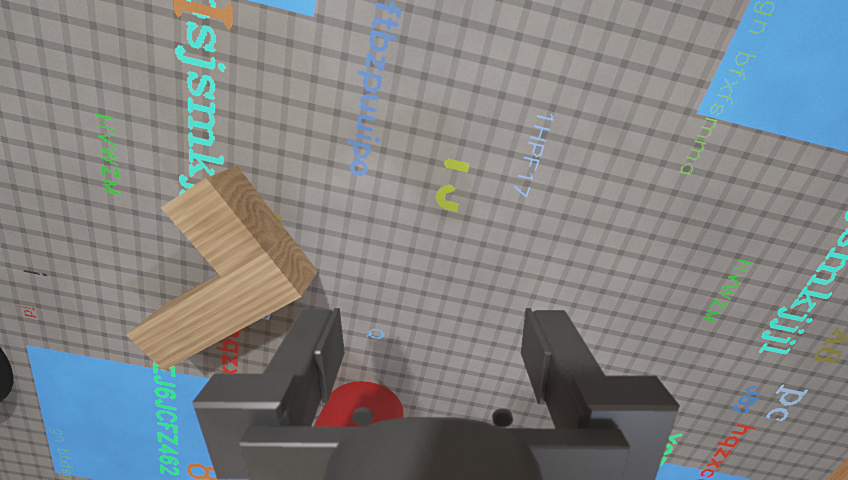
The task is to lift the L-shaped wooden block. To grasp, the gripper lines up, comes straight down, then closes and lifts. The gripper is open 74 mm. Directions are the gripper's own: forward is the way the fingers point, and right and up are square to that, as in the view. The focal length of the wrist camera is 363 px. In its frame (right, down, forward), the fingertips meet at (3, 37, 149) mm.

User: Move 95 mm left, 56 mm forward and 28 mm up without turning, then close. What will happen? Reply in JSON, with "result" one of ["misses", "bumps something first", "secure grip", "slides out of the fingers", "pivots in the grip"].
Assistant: {"result": "secure grip"}
